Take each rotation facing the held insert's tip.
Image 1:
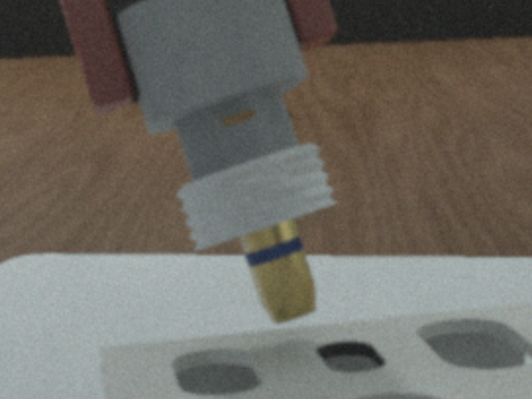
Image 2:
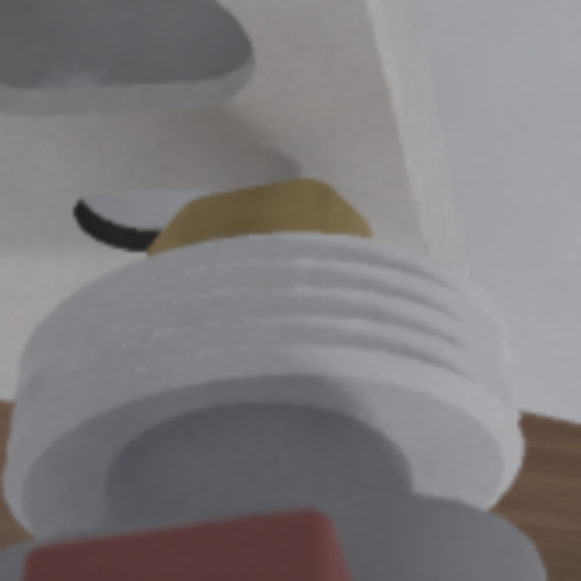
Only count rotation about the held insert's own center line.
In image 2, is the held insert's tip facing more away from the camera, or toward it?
away
